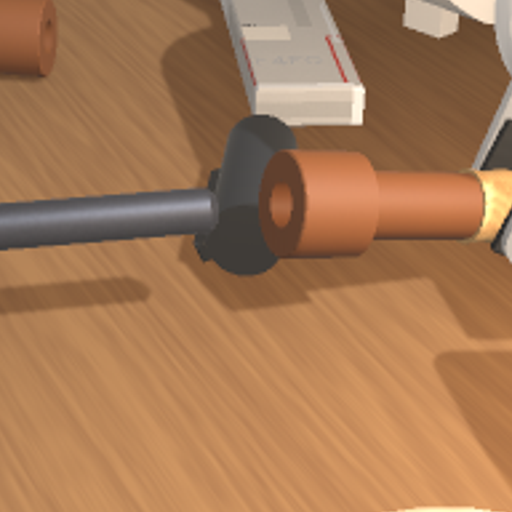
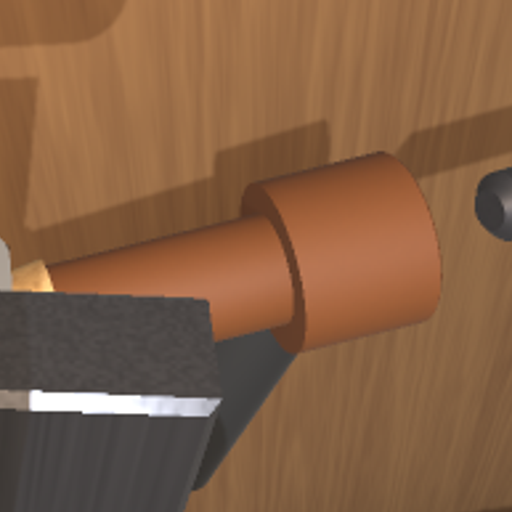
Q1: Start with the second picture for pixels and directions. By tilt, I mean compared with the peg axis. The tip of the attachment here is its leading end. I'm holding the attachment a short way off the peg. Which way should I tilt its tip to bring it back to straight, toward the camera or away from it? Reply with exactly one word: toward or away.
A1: away
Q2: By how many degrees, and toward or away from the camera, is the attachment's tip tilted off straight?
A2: 13 degrees, toward the camera.
